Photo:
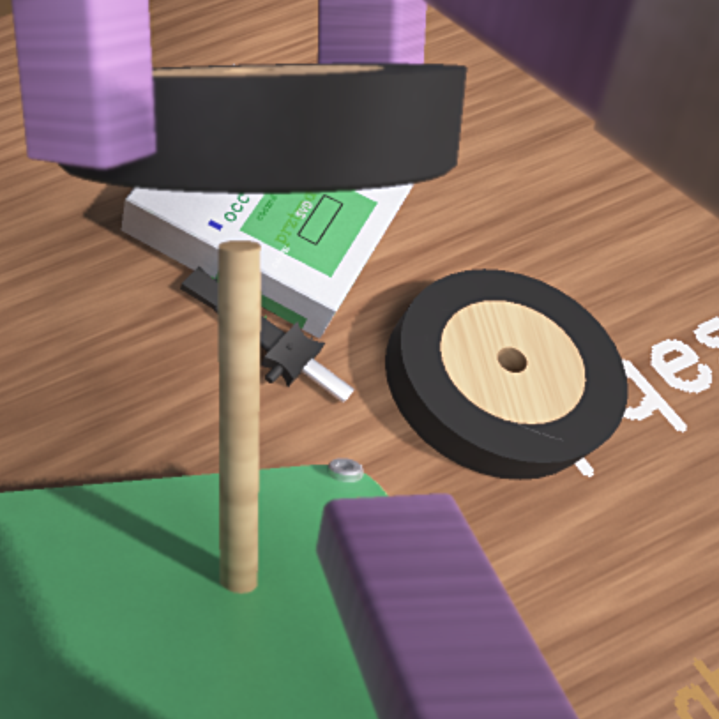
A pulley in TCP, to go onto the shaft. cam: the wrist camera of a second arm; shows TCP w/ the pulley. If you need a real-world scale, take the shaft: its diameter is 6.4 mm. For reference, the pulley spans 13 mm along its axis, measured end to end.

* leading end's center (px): [246, 163]
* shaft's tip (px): [239, 245]
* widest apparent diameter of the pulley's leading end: 397 px
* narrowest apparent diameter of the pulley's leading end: 53 px
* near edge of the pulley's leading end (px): [247, 195]
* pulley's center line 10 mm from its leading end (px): [249, 93]
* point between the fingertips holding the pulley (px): [250, 108]
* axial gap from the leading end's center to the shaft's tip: 1.29 cm
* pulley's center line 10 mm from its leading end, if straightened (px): [246, 94]
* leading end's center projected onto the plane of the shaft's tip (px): [246, 249]
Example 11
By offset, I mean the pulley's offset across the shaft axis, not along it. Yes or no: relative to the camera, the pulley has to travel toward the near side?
No
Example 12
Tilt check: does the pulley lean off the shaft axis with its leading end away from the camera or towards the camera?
towards
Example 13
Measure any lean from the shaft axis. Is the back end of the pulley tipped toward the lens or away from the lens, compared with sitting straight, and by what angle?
Away from the lens, 3°
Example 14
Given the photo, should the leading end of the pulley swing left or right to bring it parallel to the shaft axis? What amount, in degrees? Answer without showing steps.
right, 2 deg
